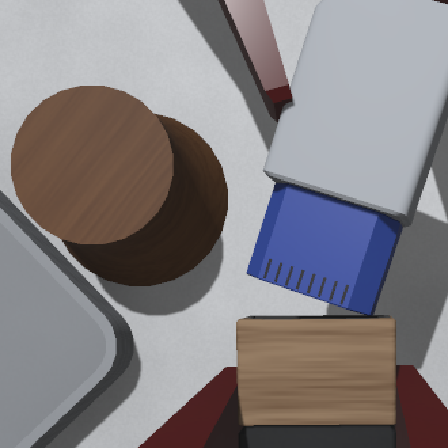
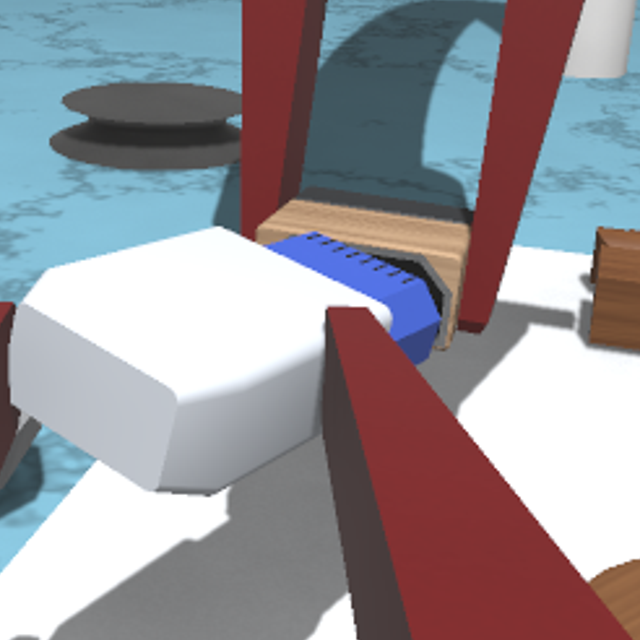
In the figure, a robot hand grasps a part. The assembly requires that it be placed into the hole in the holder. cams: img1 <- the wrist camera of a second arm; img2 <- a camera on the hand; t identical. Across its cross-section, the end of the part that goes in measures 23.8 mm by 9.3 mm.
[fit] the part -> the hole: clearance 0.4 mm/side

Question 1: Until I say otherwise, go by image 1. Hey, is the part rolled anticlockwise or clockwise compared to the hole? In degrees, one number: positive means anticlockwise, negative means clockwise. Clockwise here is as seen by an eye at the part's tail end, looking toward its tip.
-10

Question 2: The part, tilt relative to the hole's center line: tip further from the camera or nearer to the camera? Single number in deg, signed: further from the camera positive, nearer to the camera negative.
1

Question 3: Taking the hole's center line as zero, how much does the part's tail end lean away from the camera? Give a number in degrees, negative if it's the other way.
-1

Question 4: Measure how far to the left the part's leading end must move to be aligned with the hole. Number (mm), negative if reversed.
-2

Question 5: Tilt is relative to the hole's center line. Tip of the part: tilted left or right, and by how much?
Left by 19°

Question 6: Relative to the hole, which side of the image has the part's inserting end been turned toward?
Left

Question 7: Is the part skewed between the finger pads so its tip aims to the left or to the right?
Left

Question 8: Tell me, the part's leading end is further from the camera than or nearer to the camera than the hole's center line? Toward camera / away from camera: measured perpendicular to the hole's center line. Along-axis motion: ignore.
Nearer

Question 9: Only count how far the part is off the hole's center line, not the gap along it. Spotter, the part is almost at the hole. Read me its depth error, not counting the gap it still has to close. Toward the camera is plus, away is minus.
+1 mm
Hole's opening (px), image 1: (317, 317)
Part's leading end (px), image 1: (307, 294)
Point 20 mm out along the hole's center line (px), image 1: (316, 206)
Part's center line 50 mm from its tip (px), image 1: (397, 22)
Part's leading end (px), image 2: (359, 287)
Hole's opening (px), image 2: (351, 287)
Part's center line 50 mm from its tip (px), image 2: (101, 388)
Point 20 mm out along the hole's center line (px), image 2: (319, 332)
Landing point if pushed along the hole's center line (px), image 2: (365, 279)
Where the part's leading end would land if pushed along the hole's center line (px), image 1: (308, 317)

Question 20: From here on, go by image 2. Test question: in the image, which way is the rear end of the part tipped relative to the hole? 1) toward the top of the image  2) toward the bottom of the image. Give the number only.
1

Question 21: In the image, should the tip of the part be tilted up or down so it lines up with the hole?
up
